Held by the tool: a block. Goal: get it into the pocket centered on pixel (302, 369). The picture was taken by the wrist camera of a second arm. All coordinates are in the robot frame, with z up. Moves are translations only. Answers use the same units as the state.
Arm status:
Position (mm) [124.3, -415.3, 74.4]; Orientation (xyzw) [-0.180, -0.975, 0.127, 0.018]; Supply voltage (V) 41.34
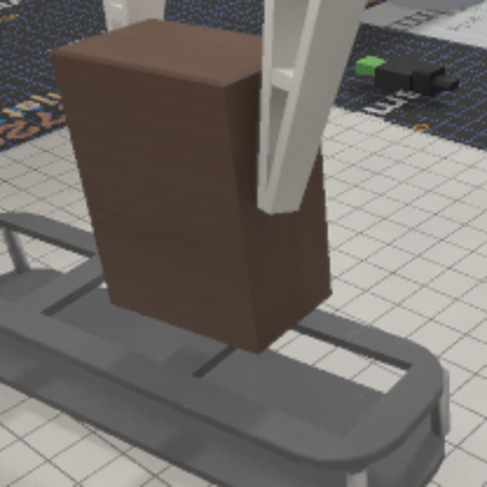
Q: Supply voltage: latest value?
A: 41.34 V
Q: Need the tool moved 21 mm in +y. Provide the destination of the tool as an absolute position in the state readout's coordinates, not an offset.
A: [124.3, -394.3, 74.4]
